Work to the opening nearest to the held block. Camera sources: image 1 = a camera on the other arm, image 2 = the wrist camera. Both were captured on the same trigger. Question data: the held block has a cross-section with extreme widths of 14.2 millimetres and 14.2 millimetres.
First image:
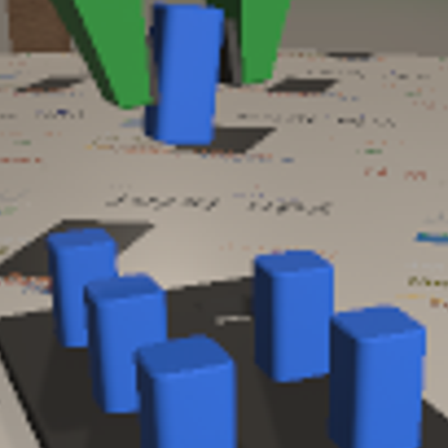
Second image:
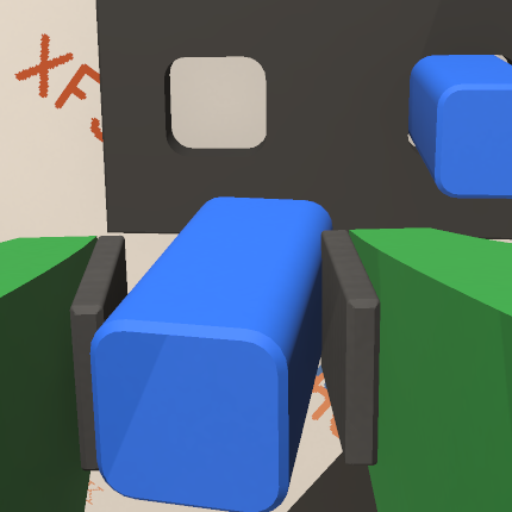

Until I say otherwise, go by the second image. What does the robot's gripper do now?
Swing the held block's tail end 7 degrees right, pivoting on its leading end. Move the held block 10 mm left and 8 mm toward the top of the picture. Then slide it straight in.
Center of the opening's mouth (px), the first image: (231, 308)
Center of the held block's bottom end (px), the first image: (176, 139)
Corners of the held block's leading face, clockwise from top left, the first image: (142, 134), (193, 134), (211, 144), (159, 143)
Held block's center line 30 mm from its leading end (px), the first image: (187, 14)
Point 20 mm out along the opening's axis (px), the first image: (229, 230)
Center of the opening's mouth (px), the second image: (215, 107)
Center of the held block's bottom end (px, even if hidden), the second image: (265, 261)
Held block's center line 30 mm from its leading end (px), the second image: (193, 406)
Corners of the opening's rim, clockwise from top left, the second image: (163, 57), (265, 56), (266, 157), (166, 156)
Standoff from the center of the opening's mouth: 42 mm
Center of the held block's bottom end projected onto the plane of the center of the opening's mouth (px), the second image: (278, 163)
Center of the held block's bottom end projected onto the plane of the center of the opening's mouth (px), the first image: (184, 302)
